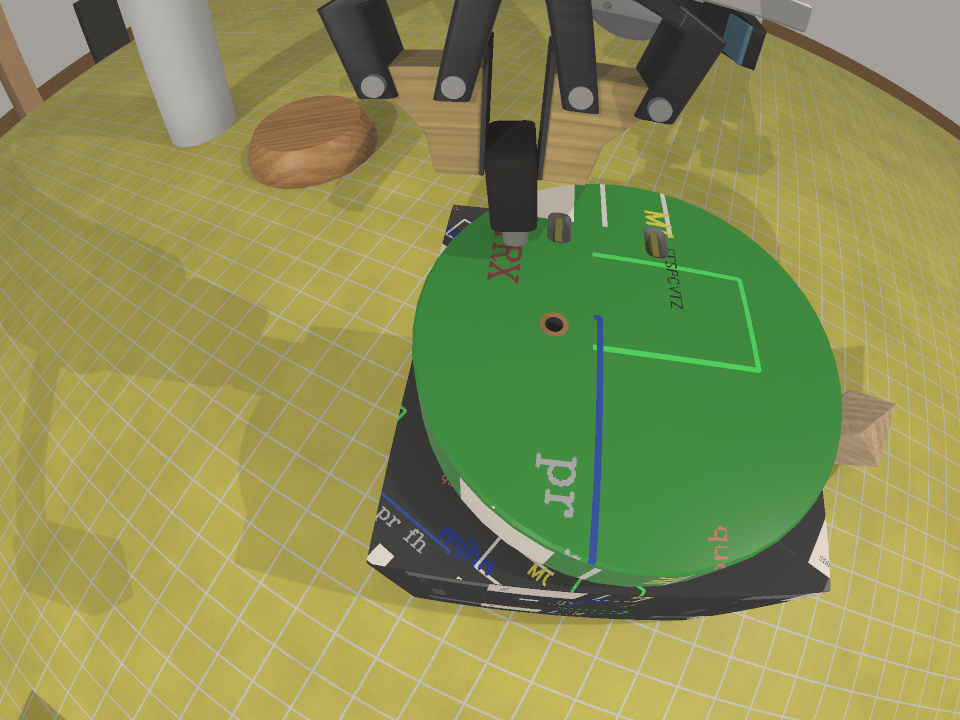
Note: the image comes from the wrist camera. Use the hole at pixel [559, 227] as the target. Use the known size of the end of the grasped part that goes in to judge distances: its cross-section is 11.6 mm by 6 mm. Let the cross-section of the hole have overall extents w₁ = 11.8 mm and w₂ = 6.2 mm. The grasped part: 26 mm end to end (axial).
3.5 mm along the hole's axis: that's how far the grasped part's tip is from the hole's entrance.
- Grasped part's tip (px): x=516, y=230
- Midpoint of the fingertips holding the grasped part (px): x=511, y=163
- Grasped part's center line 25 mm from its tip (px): x=511, y=143
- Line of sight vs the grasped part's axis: 48°
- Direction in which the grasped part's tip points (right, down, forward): [0.09, 0.54, 0.84]
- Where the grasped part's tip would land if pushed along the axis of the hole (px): x=515, y=240
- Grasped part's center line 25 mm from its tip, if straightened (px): x=524, y=144
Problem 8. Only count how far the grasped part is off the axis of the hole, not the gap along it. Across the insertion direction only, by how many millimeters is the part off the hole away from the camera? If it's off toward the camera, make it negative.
-7.5 mm
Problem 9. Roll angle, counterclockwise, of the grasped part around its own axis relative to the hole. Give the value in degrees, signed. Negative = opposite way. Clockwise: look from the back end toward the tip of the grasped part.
+3
